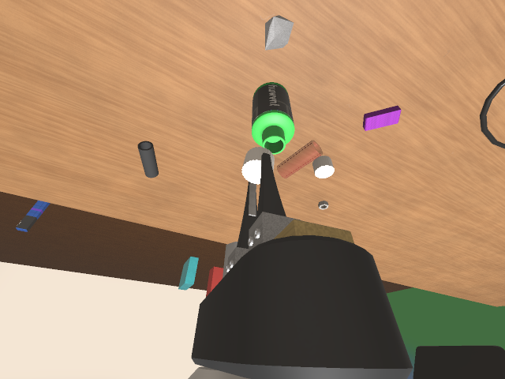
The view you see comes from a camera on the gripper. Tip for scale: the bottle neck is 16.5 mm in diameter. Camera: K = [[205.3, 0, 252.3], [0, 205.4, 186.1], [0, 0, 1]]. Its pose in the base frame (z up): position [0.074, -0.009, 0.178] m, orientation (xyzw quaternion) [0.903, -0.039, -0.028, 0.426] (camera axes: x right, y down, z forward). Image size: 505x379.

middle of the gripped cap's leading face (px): [259, 159]
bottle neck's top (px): [273, 145]
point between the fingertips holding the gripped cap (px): [258, 167]
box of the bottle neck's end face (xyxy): [262, 136, 285, 154]
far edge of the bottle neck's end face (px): [273, 154]
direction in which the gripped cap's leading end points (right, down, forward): [0.13, -0.68, 0.72]
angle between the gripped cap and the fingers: 9 deg
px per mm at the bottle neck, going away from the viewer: 1.1
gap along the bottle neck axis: 1.9 mm
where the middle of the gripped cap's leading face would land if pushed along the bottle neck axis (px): [259, 157]

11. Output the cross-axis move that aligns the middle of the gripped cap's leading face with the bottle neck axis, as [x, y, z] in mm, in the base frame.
[10.8, 10.2, 0.0]

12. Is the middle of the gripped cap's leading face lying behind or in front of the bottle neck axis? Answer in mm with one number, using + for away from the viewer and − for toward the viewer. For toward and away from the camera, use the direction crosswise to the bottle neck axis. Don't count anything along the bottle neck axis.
10.3

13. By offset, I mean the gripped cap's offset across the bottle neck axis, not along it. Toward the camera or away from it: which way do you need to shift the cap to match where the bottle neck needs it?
Toward

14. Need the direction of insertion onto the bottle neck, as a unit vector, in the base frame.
[0.00, 0.00, -1.00]

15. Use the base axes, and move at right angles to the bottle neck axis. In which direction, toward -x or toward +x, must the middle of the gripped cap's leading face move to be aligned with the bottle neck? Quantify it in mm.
10.8 mm +x

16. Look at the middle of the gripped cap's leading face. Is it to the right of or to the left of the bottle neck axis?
left

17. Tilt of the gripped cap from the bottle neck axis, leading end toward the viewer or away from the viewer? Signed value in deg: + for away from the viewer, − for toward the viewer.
7

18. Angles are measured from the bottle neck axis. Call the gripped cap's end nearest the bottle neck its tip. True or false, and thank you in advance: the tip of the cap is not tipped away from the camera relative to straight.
False
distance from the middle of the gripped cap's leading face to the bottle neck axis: 14.8 mm
